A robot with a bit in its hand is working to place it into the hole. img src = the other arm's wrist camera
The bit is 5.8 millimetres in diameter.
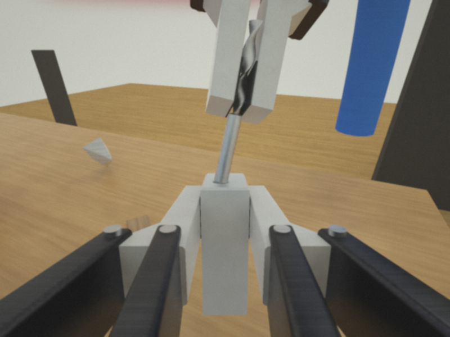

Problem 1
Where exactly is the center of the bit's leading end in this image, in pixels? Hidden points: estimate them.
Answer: [220, 182]

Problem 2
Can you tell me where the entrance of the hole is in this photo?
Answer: [220, 181]

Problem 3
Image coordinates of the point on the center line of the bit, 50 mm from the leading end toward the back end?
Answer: [247, 57]

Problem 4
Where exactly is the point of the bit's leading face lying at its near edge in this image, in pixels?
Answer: [220, 183]

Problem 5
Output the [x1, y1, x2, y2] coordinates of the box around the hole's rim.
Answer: [212, 179, 228, 183]

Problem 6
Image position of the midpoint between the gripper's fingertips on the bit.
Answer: [236, 111]

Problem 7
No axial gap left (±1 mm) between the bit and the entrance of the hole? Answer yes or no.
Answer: yes

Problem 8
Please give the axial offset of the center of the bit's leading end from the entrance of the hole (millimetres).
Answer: 0.7 mm

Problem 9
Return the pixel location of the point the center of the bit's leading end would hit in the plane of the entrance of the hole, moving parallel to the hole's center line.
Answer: [220, 183]

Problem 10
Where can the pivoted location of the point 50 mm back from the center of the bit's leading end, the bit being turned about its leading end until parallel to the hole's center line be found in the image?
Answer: [220, 52]

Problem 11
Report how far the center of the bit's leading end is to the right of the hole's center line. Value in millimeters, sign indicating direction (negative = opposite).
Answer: -0.1

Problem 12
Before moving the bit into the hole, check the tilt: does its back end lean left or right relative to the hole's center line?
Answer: right
